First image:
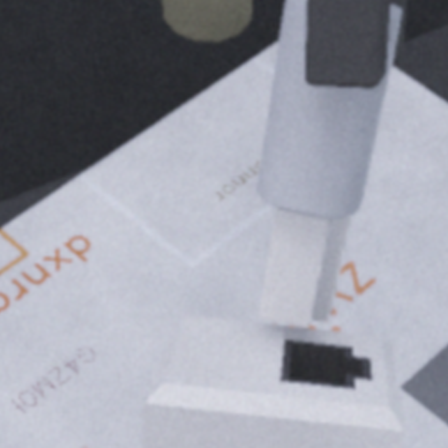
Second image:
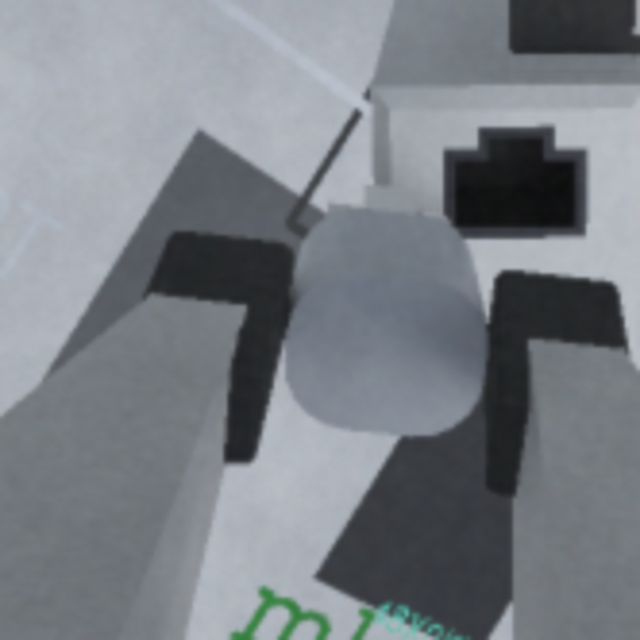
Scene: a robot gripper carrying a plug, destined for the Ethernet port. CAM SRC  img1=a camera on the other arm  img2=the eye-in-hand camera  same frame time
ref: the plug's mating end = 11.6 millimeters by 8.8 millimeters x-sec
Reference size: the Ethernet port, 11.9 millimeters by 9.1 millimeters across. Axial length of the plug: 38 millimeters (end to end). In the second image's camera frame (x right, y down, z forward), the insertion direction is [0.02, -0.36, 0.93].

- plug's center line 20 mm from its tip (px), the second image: (385, 295)
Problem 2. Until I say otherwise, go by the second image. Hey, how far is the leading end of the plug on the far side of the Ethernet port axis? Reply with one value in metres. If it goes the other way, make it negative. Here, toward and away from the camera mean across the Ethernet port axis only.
0.0050
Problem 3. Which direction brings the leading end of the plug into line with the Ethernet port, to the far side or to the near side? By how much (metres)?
near side, 0.0050 m
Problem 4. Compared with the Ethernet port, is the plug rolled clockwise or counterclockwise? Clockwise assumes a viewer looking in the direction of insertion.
clockwise
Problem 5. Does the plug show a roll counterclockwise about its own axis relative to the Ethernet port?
no
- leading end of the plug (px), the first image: (290, 308)
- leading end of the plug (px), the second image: (384, 241)
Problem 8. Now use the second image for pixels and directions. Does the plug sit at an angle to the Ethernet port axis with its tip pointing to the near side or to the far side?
far side
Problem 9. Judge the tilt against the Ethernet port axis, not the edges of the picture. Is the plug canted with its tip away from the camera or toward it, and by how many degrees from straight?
Tip away from the camera, 4.0°
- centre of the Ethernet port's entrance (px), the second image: (515, 193)
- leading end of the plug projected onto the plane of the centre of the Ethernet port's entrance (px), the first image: (288, 324)
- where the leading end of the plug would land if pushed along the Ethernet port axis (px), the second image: (385, 234)
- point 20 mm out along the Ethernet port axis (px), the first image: (338, 201)
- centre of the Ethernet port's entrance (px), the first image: (318, 363)
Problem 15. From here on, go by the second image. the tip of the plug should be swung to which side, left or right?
right
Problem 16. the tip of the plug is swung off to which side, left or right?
left
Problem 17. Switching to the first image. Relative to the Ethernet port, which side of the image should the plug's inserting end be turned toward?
Right
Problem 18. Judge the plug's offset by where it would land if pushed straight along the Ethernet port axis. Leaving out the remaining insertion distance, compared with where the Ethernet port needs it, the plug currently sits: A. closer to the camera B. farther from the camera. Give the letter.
B
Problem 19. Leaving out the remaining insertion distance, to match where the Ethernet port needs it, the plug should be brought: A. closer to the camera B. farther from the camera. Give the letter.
A
